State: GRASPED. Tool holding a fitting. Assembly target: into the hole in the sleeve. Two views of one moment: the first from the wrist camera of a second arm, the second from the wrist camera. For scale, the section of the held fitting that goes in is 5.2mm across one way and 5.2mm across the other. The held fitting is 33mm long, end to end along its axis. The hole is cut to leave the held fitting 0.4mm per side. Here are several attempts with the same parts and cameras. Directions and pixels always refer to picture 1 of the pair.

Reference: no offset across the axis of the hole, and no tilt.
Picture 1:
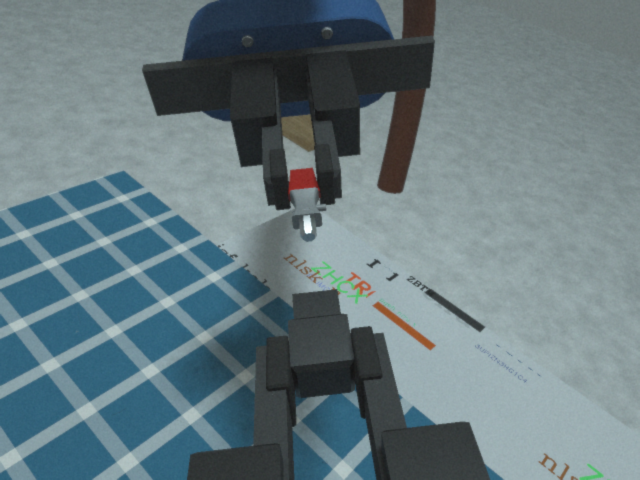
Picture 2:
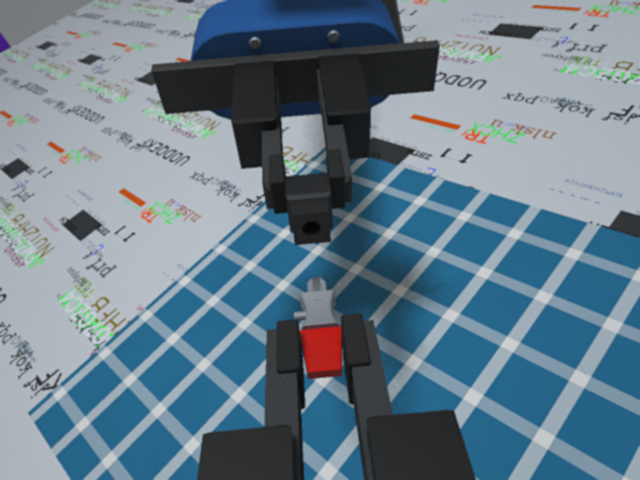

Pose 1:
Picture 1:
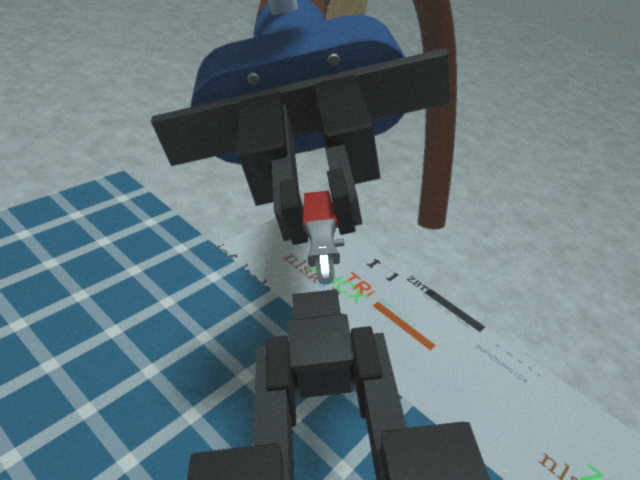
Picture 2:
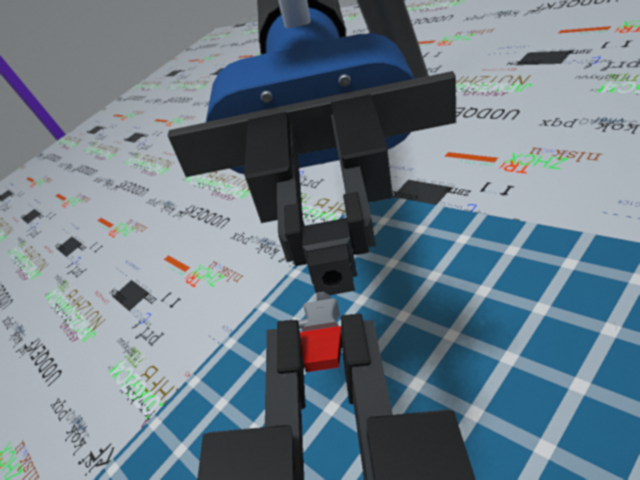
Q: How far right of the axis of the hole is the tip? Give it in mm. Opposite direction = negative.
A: 3.6

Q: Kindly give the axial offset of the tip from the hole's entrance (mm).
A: 8.2

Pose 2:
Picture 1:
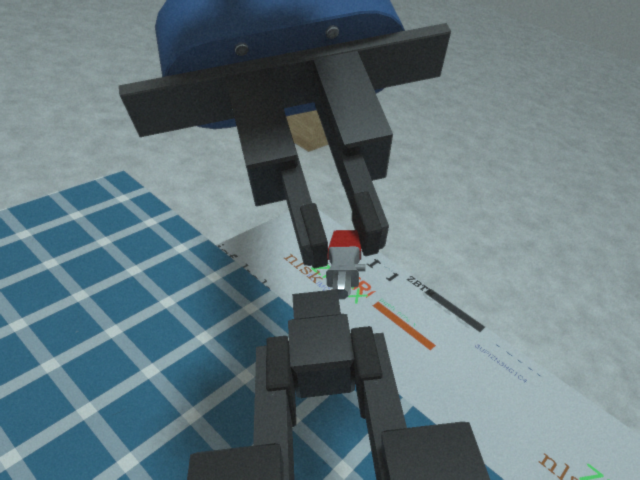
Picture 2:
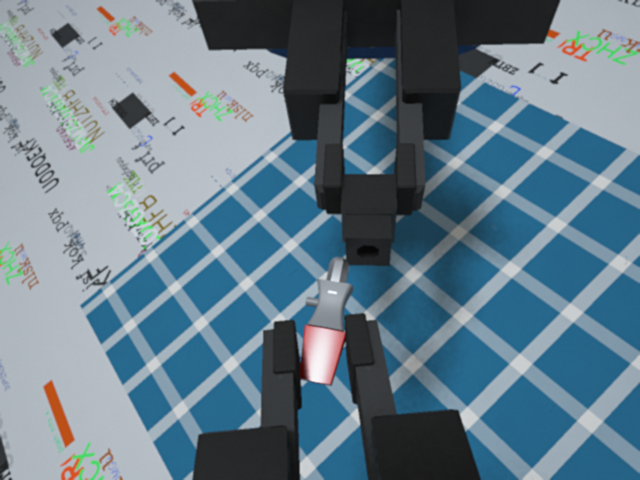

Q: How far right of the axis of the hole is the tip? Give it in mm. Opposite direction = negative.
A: 7.4

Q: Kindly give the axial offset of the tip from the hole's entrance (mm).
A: 2.8

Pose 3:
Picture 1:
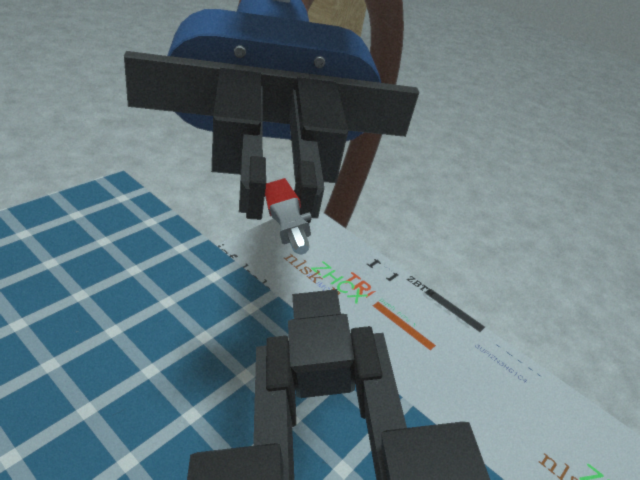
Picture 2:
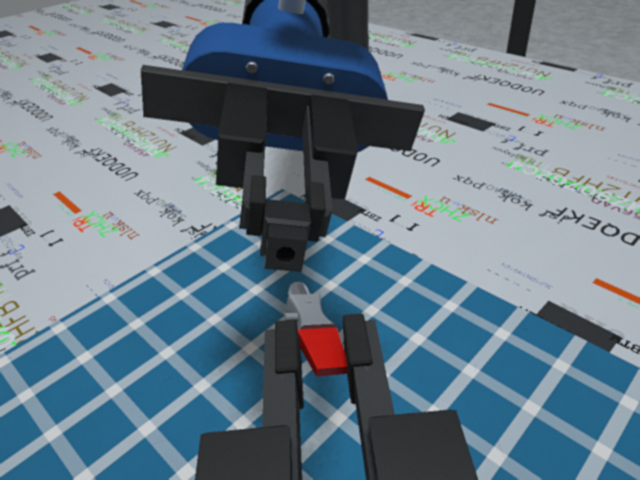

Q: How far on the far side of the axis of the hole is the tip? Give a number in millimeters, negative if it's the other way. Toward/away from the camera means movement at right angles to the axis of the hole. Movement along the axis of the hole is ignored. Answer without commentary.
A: -2.0

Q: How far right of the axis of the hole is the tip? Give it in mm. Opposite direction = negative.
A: -2.4

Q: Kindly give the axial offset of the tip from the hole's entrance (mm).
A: 19.5

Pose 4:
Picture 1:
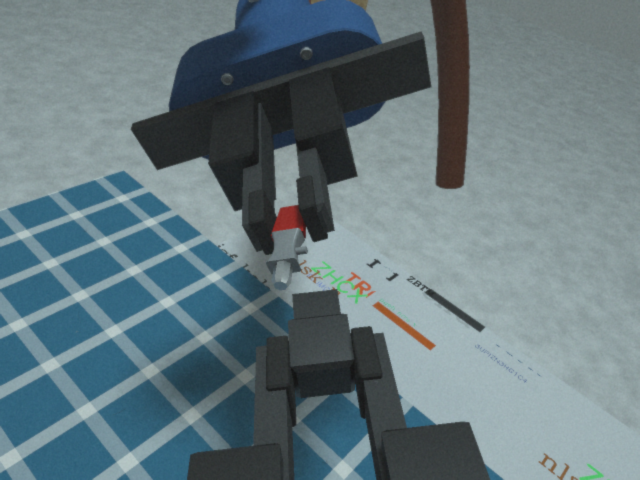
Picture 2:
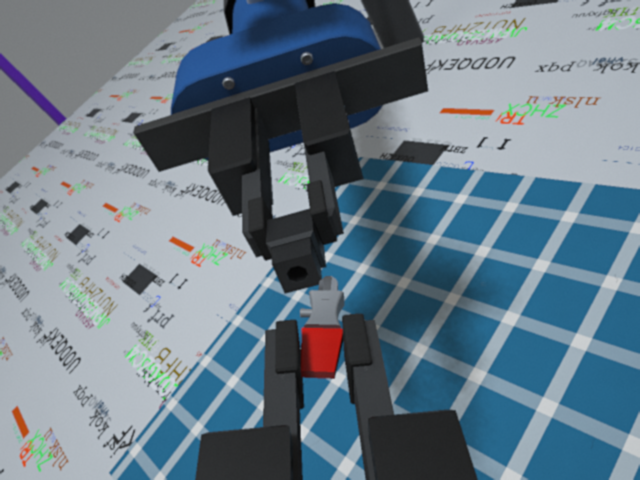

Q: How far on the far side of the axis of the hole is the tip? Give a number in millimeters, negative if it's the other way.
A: -0.3

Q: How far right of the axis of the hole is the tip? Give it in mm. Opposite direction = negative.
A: -9.6

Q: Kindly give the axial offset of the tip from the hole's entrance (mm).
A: 7.6

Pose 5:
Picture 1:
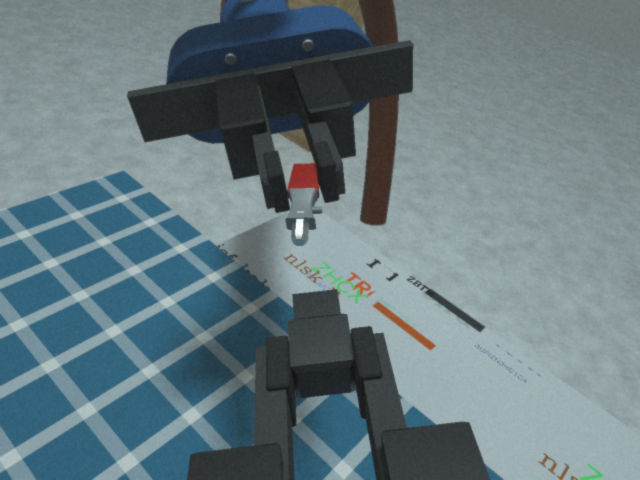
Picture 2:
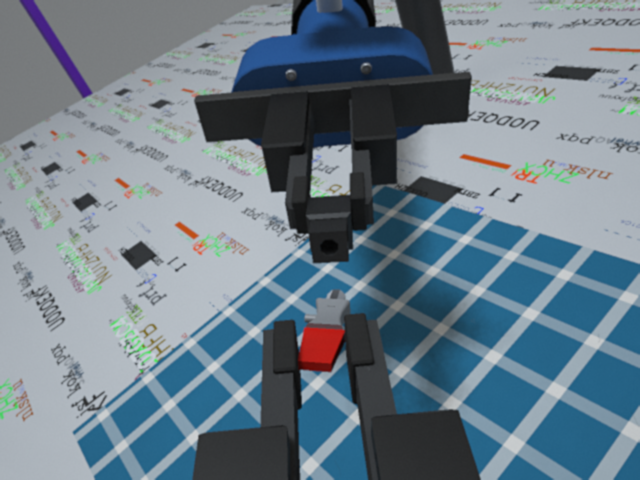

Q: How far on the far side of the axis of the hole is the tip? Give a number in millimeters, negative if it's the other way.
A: 0.6

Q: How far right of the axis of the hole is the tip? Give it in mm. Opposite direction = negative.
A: -3.1

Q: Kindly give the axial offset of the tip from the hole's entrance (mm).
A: 25.2
